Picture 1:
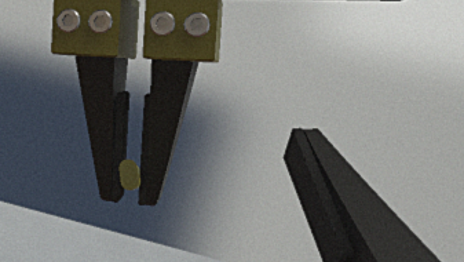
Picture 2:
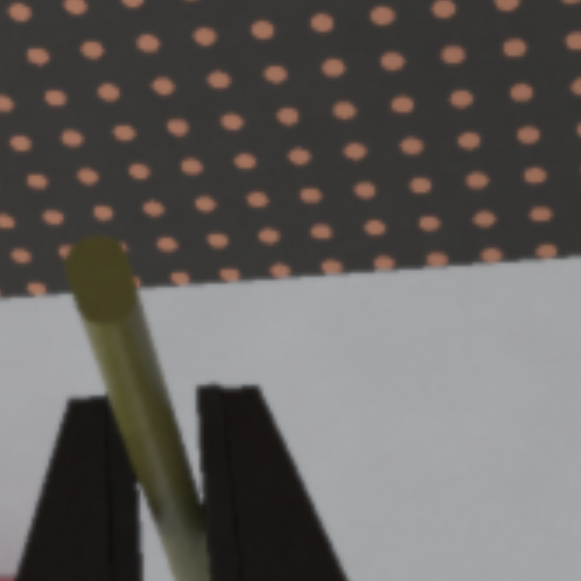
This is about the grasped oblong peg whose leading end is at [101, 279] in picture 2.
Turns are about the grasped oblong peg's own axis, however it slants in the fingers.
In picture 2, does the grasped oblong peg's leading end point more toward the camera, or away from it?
toward
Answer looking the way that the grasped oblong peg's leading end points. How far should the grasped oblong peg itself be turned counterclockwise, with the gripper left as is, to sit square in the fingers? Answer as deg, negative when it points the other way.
12.1
